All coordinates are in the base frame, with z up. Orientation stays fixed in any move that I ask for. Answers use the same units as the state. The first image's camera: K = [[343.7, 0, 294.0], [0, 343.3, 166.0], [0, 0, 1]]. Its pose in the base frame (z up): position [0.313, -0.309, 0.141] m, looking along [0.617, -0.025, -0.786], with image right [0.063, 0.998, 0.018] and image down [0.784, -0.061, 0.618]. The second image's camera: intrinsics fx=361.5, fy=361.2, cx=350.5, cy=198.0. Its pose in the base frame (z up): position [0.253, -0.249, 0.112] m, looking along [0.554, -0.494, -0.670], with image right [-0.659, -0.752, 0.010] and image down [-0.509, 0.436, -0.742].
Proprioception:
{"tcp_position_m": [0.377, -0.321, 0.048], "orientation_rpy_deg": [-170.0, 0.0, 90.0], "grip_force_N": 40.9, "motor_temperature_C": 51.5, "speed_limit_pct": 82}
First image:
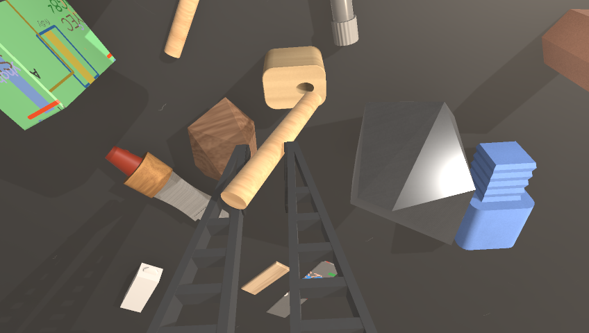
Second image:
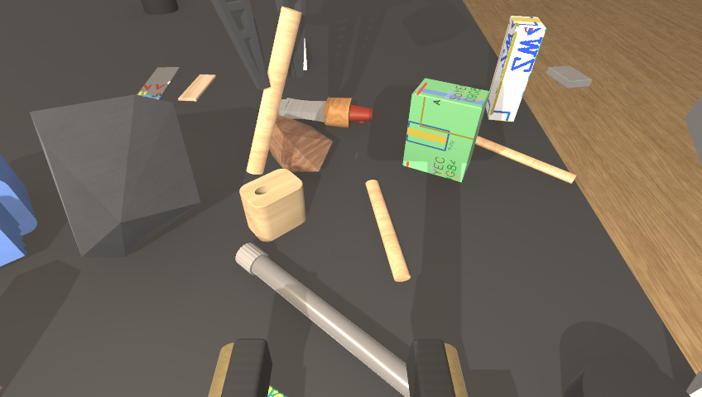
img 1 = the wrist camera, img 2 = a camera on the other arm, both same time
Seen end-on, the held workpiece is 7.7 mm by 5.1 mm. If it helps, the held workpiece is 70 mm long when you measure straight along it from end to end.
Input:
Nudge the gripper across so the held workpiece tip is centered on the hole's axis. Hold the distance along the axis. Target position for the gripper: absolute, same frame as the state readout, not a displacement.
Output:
[0.379, -0.324, 0.048]
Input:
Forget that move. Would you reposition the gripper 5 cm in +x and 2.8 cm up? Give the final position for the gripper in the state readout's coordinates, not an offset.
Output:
[0.427, -0.321, 0.076]
